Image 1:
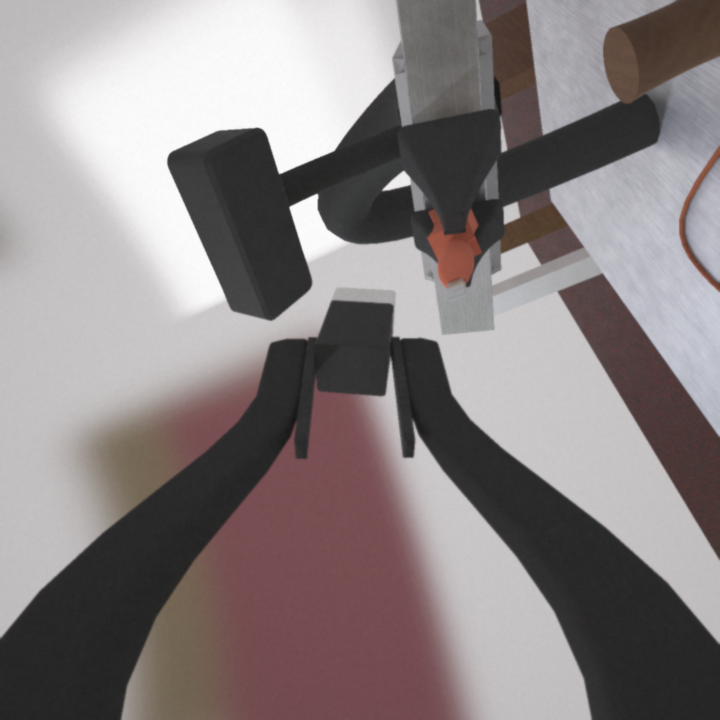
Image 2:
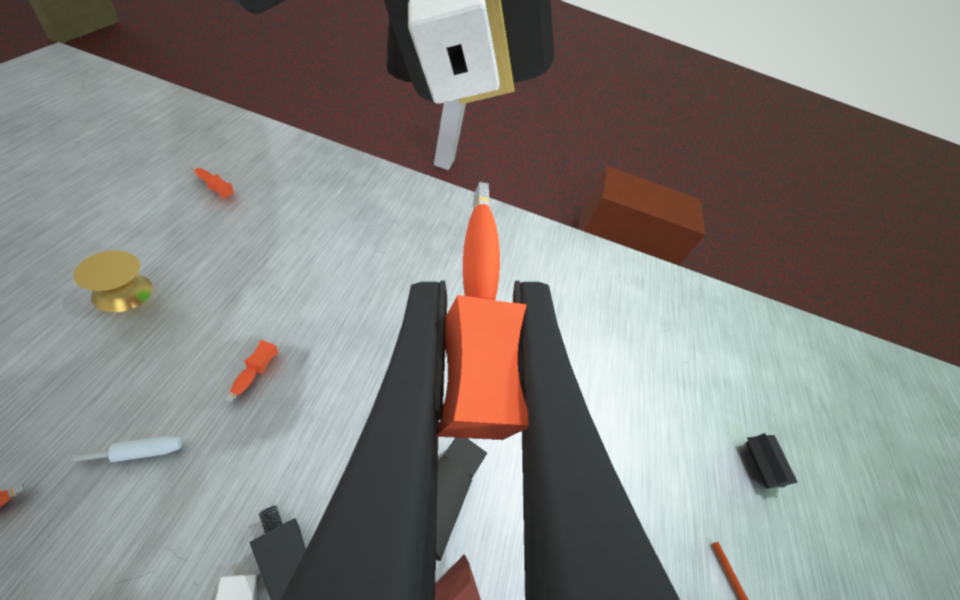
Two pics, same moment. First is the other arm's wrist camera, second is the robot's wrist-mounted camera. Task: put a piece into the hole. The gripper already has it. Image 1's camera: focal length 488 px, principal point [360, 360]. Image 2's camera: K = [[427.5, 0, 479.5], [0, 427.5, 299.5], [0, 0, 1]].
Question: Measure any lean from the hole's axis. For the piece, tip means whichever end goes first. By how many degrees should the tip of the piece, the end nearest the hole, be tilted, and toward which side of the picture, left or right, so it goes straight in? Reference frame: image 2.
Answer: 5° to the left

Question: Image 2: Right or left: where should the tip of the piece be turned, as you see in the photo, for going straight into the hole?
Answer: left

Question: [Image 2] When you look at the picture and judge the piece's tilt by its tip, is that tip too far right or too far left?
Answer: The tip is too far right.

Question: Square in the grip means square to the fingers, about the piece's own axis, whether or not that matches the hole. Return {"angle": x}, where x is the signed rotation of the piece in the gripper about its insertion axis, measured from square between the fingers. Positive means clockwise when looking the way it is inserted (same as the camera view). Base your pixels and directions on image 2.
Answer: {"angle": 17}

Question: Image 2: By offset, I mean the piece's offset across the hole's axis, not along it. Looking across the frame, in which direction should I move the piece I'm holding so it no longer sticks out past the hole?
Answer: To the left.

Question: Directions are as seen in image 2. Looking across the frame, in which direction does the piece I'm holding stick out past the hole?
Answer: To the right.

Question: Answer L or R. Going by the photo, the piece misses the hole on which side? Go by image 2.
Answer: R

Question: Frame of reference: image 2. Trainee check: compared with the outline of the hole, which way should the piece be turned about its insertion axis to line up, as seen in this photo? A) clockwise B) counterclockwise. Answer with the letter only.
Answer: B

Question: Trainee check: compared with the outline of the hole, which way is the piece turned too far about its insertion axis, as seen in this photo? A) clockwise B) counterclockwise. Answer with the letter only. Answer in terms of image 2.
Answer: A

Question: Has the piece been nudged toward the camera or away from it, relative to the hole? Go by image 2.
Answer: Away from it

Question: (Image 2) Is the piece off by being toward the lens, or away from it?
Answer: Away from the lens, 21.0 mm.

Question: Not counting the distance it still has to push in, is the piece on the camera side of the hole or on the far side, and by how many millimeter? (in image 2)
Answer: On the far side, 21.0 mm.
